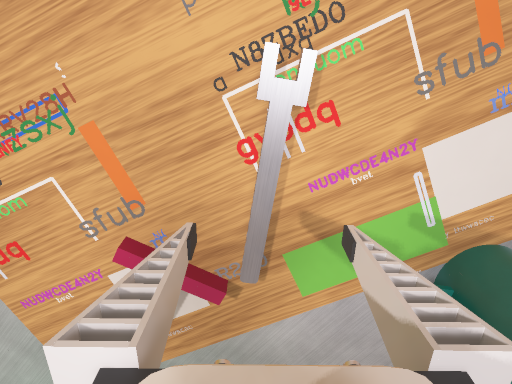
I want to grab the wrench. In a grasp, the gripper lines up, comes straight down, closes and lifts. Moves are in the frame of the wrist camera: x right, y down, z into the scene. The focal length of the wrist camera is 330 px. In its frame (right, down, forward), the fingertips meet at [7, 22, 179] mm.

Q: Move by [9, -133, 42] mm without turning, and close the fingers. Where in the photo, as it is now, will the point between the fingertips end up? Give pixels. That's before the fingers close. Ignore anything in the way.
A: [280, 26]

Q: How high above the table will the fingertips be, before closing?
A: 4 mm

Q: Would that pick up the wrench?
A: No

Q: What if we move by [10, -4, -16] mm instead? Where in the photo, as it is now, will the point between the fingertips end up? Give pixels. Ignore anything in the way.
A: [292, 228]

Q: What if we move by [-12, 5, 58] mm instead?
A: [249, 229]

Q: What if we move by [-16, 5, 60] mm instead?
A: [244, 229]

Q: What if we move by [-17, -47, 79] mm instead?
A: [244, 160]

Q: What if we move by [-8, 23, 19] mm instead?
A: [255, 268]

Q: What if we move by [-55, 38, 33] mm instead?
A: [181, 286]

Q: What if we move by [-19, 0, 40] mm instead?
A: [238, 225]

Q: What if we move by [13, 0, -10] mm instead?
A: [296, 235]
